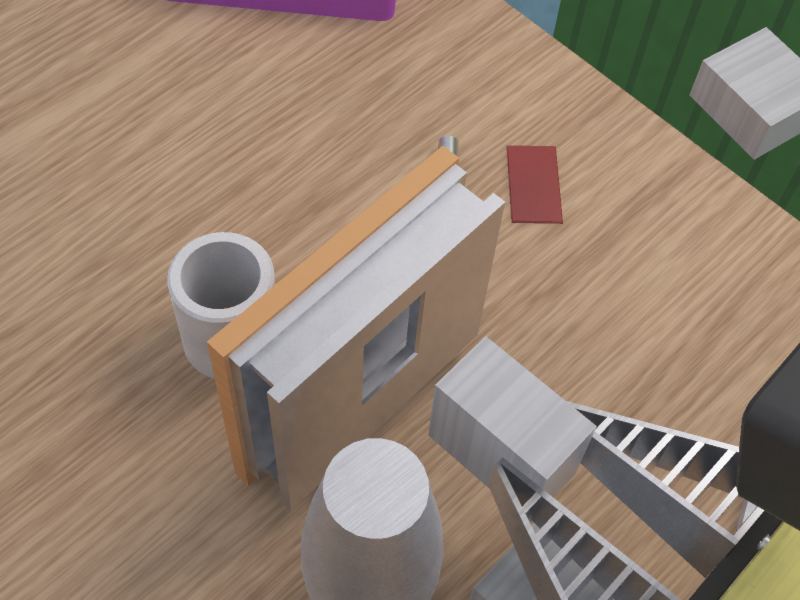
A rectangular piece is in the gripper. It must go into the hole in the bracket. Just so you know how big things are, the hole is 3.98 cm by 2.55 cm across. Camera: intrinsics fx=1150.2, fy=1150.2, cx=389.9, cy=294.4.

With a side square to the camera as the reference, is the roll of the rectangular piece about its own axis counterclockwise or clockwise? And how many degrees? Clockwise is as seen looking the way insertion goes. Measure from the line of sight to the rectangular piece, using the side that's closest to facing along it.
Clockwise, 23 degrees

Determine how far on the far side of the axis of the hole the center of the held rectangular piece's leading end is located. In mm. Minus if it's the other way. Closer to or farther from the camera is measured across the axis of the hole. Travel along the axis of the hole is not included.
-3.7

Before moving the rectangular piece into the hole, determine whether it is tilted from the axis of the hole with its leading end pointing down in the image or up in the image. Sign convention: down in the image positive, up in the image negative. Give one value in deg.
0

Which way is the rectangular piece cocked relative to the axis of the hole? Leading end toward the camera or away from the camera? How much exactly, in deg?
0 degrees

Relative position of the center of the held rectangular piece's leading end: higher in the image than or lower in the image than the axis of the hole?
Higher

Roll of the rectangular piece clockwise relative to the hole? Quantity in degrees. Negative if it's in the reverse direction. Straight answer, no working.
-1
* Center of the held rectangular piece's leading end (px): (456, 387)
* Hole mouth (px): (392, 350)
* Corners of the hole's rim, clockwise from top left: (366, 345), (423, 294), (416, 354), (364, 402)
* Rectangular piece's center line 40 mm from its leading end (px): (555, 471)
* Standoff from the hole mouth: 24.7 mm
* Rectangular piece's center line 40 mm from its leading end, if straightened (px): (555, 471)
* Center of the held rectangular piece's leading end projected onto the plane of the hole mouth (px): (398, 338)
